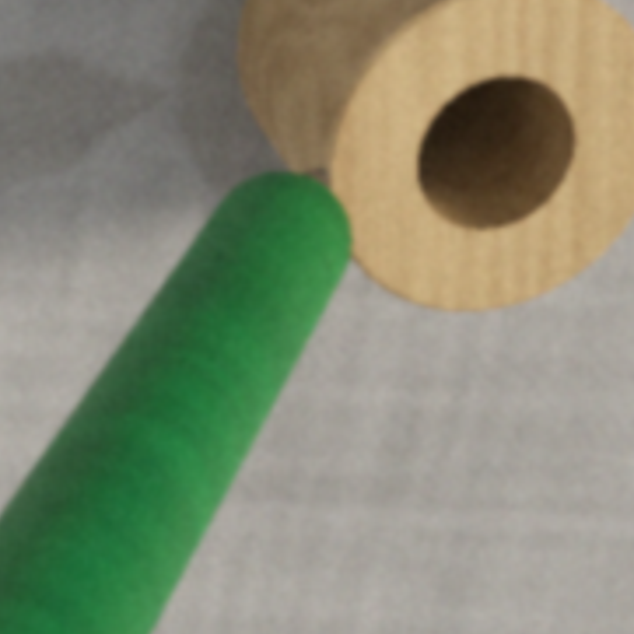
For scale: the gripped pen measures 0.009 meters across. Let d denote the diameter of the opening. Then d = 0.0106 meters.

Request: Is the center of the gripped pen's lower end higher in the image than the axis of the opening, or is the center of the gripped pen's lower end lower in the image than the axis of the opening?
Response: lower

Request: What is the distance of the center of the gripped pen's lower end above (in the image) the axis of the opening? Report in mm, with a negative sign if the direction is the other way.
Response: -0.9

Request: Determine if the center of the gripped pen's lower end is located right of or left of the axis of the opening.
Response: left

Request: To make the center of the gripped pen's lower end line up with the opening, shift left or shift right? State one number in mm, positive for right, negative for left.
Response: 12.0

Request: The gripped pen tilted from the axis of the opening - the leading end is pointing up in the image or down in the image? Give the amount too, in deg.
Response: 1° down

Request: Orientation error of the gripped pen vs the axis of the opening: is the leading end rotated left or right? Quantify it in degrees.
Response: 22° right

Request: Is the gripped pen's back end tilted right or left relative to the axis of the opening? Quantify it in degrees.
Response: 22° left

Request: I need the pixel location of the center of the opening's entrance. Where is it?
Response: x=495, y=154

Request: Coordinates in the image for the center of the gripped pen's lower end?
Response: x=321, y=174

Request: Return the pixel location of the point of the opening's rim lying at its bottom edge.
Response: x=481, y=230

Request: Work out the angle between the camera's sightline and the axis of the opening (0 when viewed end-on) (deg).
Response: 25

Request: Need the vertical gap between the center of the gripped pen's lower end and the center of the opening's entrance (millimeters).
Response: 1.5

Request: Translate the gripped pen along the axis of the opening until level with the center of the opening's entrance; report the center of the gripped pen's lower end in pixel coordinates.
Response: x=316, y=167

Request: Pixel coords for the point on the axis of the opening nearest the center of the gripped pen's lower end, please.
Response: x=501, y=160
